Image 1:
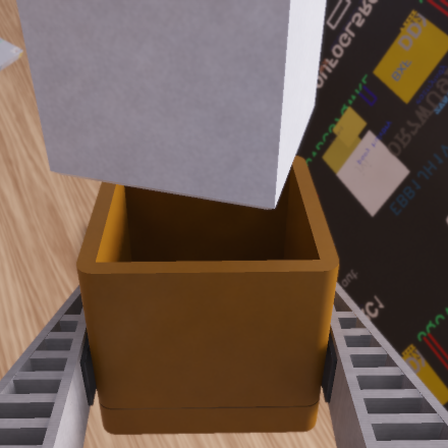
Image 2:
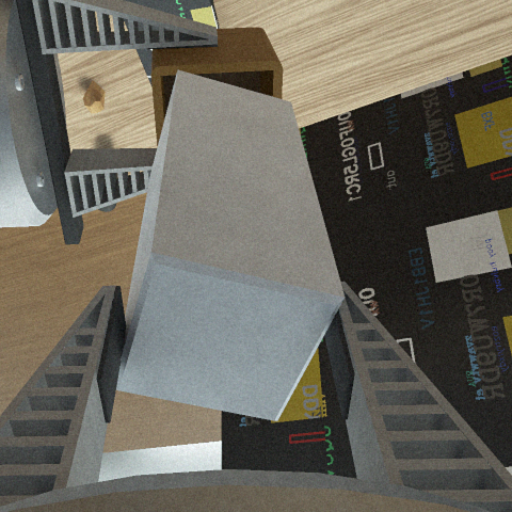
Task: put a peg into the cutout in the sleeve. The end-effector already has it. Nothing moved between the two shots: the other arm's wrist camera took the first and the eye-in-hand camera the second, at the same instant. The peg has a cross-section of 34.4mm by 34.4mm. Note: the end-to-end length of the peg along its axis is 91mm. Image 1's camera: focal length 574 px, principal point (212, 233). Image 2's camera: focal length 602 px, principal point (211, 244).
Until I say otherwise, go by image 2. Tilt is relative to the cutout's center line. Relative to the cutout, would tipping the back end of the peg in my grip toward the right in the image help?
Yes
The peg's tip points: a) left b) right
b
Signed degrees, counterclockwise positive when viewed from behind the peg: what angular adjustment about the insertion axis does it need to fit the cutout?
+18
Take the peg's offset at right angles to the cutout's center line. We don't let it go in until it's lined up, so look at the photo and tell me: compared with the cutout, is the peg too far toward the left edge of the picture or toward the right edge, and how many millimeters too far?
Toward the left edge, 0.7 mm
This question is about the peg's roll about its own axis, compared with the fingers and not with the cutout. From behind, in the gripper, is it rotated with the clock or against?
with
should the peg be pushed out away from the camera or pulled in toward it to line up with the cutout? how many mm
pushed out away from the camera, 2.1 mm
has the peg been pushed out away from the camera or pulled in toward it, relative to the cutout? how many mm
pulled in toward the camera, 2.1 mm
